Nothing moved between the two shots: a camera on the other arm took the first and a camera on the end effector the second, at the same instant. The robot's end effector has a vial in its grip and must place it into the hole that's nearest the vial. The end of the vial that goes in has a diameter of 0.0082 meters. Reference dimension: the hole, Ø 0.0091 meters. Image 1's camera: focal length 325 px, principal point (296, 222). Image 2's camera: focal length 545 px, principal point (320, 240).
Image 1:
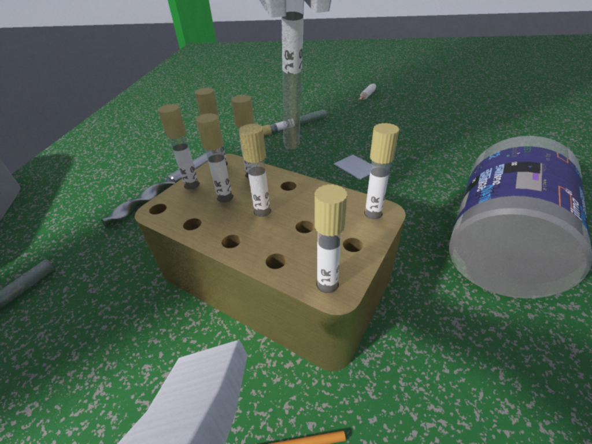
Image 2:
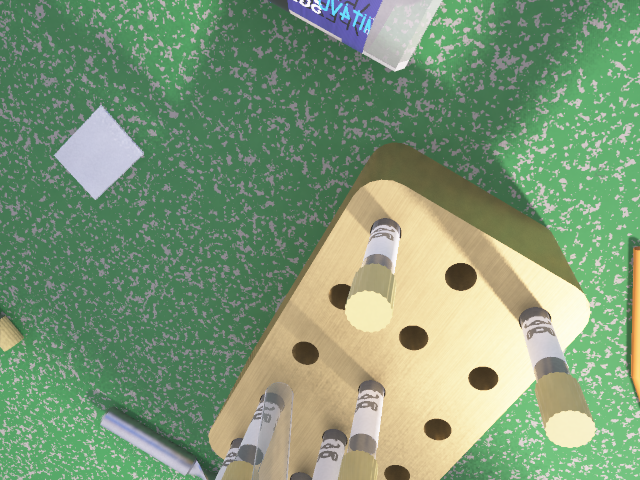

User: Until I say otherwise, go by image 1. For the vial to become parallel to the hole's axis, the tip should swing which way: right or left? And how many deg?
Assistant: Right, 3 degrees
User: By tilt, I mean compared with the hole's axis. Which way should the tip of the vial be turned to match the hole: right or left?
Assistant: Right
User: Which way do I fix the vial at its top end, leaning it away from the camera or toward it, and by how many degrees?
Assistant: Away from the camera, 11°
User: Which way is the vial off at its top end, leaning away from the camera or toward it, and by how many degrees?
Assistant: Toward the camera, 11°
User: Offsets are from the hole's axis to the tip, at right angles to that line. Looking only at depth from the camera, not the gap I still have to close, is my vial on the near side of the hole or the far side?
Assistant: It's on the far side.
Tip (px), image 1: (291, 144)
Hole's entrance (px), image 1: (288, 186)
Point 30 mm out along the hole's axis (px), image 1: (285, 137)
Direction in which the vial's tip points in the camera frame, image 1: [-0.02, 0.60, 0.80]
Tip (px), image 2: (279, 393)
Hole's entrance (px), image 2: (305, 353)
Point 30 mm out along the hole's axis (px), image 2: (282, 414)
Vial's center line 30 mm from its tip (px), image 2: (270, 469)
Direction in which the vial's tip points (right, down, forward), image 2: [0.00, -0.33, 0.95]
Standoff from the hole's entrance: 25 mm
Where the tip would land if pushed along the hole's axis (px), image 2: (298, 345)
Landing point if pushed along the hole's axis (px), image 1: (293, 183)
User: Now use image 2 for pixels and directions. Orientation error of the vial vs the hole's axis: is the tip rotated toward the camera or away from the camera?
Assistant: Away
